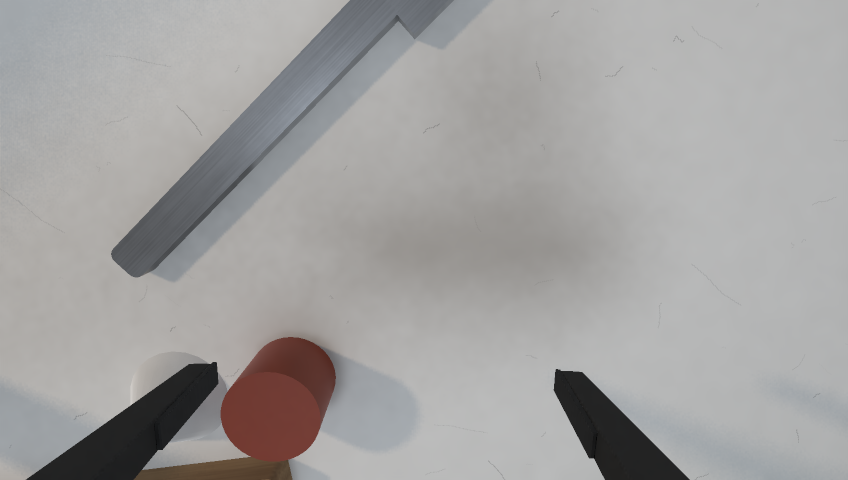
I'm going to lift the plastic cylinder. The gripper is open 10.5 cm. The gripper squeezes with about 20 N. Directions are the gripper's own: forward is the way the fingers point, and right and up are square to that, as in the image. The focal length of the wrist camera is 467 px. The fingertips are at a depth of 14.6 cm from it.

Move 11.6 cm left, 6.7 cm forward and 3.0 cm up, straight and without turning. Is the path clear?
Yes
